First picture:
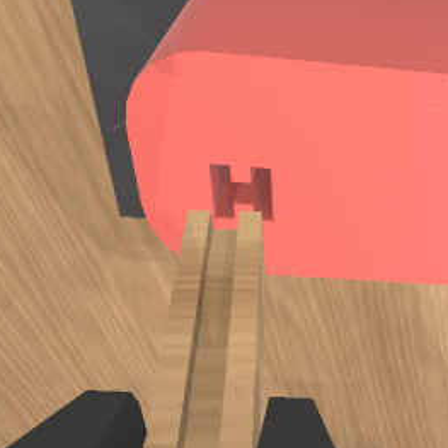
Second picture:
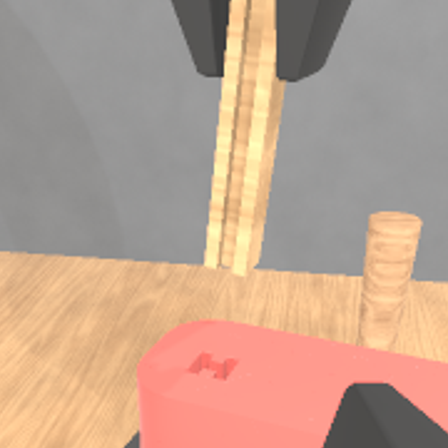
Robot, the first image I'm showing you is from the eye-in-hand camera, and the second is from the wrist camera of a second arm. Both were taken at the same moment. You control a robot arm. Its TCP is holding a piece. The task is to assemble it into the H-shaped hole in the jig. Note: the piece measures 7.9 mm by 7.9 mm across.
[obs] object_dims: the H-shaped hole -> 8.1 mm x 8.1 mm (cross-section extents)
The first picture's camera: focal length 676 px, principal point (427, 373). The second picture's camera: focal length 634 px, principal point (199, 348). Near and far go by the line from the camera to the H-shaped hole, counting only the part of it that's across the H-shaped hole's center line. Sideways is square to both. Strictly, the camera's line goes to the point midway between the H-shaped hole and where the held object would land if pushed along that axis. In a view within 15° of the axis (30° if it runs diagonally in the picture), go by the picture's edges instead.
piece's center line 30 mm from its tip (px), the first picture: (207, 441)
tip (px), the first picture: (228, 240)
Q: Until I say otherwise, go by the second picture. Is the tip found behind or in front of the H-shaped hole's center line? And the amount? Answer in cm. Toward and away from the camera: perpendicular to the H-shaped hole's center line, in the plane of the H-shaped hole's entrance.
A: behind, 0.41 cm
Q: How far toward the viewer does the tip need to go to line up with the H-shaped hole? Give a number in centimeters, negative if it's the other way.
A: 0.41
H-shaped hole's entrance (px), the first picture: (241, 194)
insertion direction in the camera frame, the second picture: [0.00, 0.87, 0.50]
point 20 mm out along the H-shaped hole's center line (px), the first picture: (217, 278)
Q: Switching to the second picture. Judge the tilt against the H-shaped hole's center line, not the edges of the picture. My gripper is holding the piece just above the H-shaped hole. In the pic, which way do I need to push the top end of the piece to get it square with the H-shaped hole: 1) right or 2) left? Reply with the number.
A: 2
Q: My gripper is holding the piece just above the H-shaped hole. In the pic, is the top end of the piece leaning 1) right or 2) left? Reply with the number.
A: 1
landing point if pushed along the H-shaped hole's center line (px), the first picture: (250, 161)
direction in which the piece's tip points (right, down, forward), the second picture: [-0.09, 0.84, 0.53]
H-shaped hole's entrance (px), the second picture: (213, 365)
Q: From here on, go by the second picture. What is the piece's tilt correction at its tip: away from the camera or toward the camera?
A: The tip needs 2.1° toward the camera.
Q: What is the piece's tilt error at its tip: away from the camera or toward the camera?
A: The tip is off by 2.1° away from the camera.
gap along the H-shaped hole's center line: 1.95 cm
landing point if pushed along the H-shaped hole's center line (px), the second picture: (229, 354)
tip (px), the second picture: (232, 263)
